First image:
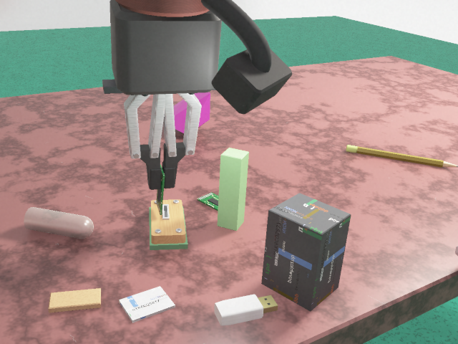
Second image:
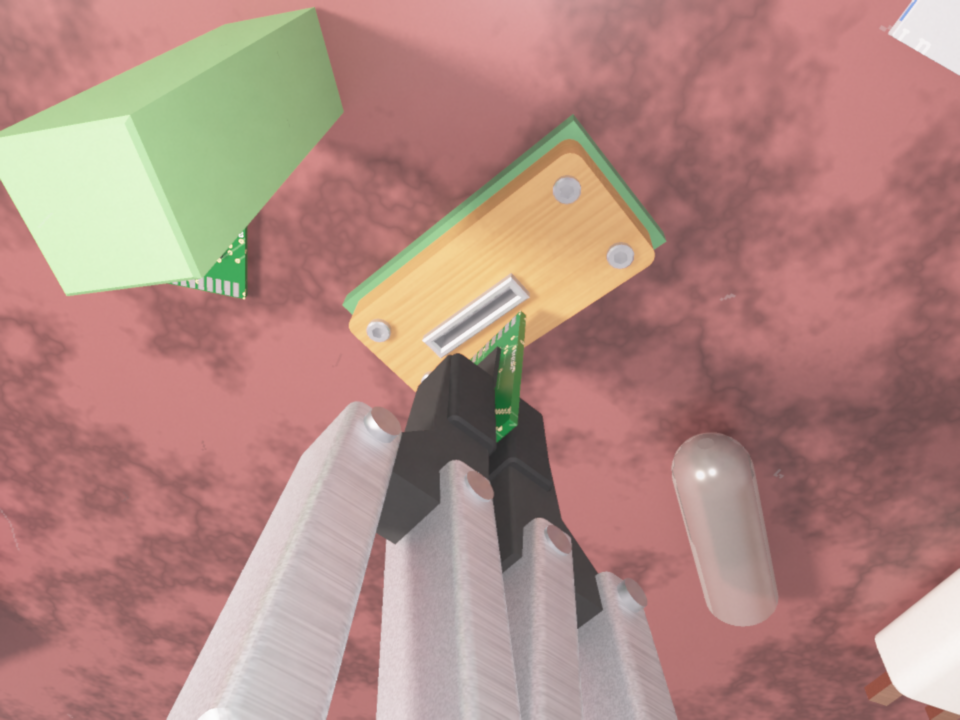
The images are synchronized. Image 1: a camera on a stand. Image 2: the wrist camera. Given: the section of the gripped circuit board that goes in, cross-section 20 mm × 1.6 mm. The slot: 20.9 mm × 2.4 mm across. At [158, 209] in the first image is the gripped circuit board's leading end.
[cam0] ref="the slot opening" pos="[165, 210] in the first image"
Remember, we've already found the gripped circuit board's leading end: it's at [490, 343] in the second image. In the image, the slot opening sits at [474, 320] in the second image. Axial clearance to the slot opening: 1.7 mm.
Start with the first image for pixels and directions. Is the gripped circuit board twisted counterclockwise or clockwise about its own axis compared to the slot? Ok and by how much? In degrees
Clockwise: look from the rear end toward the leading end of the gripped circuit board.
counterclockwise, 8 degrees
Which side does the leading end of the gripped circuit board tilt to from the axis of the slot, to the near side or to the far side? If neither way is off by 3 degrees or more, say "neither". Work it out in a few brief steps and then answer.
If it were straight, the gripped circuit board would be seen about 60° from end-on
It's seen about 58° from end-on
Its rear end leans 60 - 58 = 2° to the near side, so its leading end points to the far side
Final answer: neither
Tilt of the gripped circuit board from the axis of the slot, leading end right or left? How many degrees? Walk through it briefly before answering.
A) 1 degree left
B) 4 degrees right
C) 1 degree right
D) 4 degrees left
Leading end at [158, 209]
30 mm back along its center line: [161, 178]
If it were straight, that would be at [158, 178]
The difference has a component of 2.5 px right
At about 1.19 px/mm, that's 2.5 / 1.19 = 2.1 mm
Its rear end leans asin(2.1 / 30) = 4° that way, so its leading end points left
Final answer: D
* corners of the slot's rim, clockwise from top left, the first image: [163, 204], [166, 204], [167, 216], [164, 216]
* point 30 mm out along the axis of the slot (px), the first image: [165, 180]
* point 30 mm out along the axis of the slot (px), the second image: [459, 411]
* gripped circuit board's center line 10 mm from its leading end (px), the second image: [486, 368]
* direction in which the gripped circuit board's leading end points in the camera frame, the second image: [0.09, -0.50, 0.86]
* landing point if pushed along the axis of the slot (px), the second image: [491, 339]
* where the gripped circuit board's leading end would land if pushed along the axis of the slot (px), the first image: [158, 210]
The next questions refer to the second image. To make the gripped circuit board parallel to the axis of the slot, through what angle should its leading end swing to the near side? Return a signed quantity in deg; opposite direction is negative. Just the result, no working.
4
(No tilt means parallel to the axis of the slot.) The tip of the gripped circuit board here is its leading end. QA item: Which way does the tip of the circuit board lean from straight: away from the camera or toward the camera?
The tip leans 4° away from the camera.
